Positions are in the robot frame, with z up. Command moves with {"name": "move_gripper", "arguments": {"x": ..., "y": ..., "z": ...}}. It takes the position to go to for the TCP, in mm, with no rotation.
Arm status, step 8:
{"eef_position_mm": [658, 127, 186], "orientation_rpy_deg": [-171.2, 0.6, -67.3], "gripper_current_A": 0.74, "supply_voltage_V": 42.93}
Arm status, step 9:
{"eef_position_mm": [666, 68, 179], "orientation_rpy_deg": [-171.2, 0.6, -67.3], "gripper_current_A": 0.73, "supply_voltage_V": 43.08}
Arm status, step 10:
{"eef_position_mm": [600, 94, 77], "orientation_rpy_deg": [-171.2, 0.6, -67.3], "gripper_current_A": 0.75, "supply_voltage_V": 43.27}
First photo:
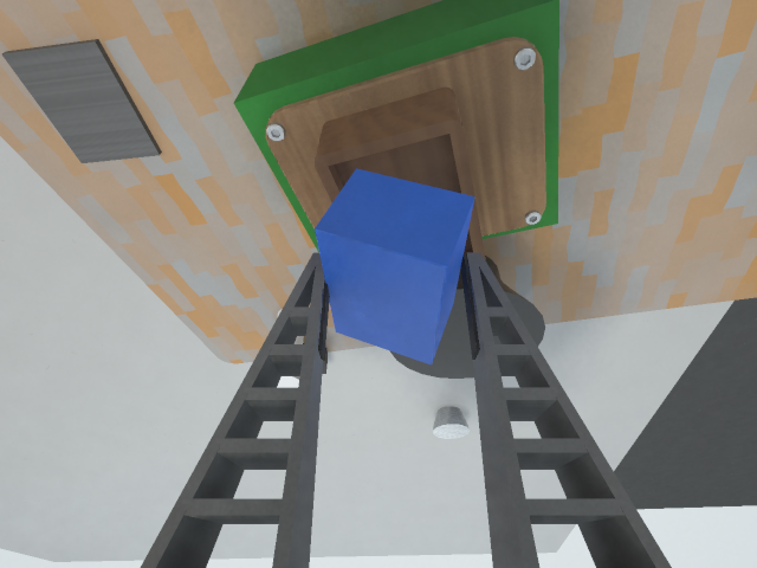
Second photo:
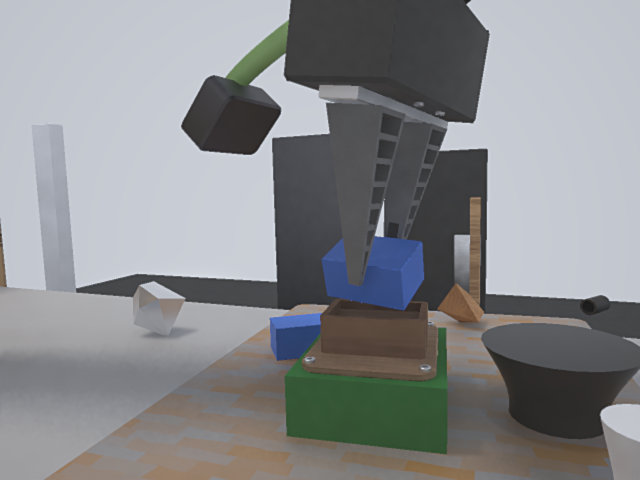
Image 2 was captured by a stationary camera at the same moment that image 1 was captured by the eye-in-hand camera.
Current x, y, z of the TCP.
[600, 94, 77]
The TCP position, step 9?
[666, 68, 179]
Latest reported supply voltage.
43.27 V
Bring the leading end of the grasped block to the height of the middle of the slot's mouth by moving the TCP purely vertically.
{"name": "move_gripper", "arguments": {"x": 600, "y": 94, "z": 64}}
